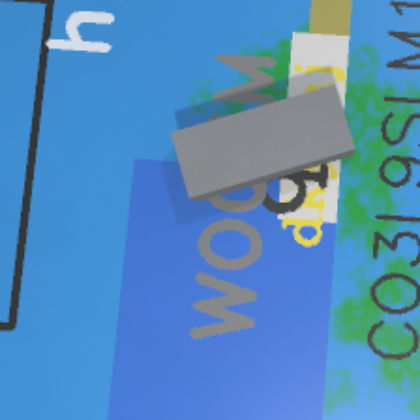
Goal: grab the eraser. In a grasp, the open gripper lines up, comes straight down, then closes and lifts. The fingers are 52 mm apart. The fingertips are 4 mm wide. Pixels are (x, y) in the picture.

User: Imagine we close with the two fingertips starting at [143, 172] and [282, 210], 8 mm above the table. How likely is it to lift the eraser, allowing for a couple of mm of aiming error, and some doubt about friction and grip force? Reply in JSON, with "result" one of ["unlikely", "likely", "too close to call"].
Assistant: {"result": "unlikely"}
